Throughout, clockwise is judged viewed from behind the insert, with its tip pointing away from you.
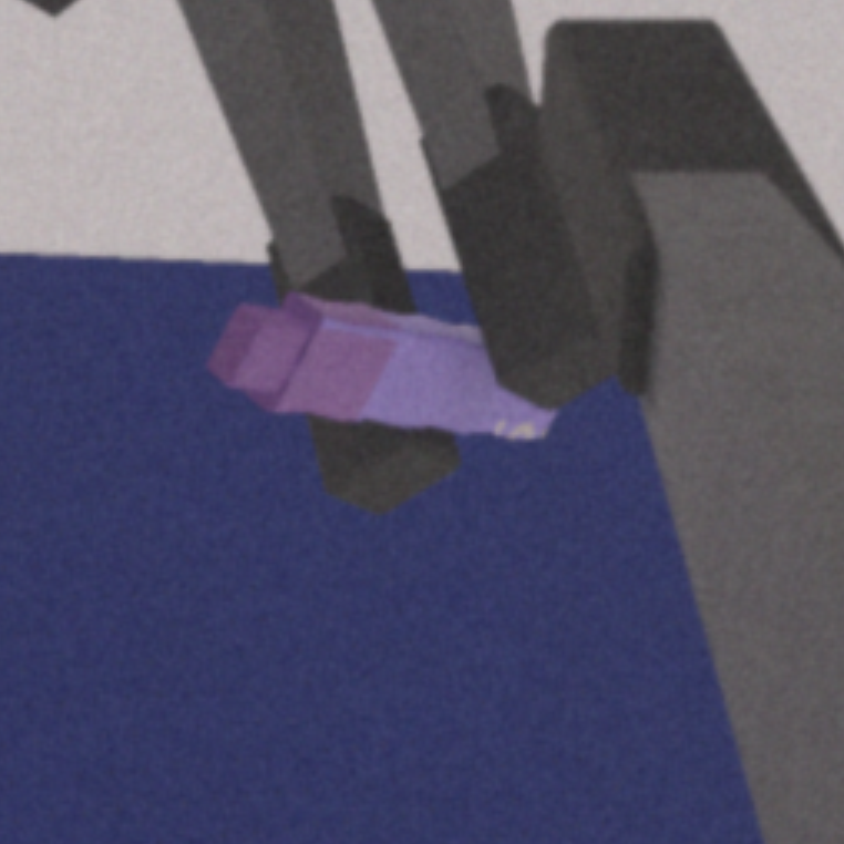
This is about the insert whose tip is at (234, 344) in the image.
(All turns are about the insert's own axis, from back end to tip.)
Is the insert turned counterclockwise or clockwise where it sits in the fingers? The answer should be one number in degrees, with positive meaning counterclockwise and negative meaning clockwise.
-29.7

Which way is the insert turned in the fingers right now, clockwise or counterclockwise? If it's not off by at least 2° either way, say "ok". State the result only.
clockwise
